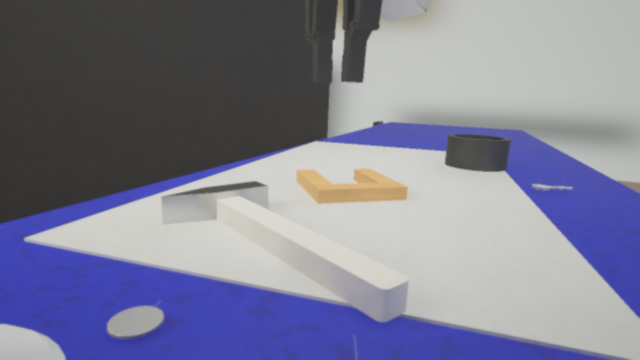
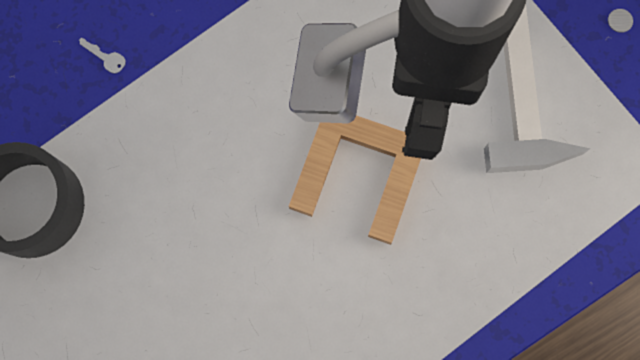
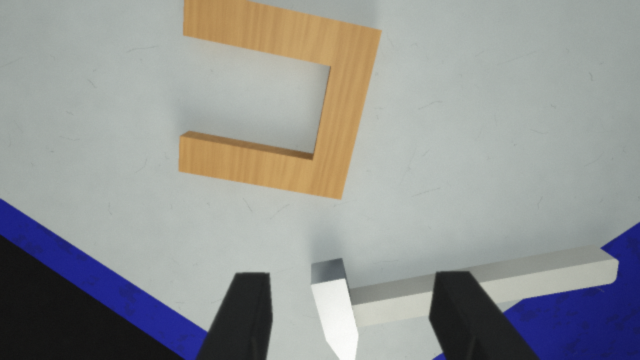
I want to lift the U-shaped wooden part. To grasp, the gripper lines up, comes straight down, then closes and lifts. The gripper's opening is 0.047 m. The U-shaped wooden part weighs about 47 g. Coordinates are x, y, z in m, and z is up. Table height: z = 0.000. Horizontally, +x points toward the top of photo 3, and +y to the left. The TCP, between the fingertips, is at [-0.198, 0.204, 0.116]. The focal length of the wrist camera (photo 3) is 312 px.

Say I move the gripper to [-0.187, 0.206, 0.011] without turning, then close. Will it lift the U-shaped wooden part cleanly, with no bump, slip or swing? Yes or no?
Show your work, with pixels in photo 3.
Open fingertips: [290, 156] and [370, 156]
Their height above the table: 0.011 m
Way in: a finger hits the U-shaped wooden part at [289, 172].
Answer: No

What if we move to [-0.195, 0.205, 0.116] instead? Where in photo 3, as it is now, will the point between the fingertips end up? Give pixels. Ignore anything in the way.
[350, 286]

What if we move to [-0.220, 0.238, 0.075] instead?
[263, 271]

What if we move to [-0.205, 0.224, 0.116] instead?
[286, 315]

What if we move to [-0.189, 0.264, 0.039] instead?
[220, 177]

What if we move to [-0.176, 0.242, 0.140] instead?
[176, 294]

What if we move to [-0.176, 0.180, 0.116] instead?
[443, 231]

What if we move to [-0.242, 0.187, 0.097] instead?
[385, 351]

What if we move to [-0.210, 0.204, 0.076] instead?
[341, 251]
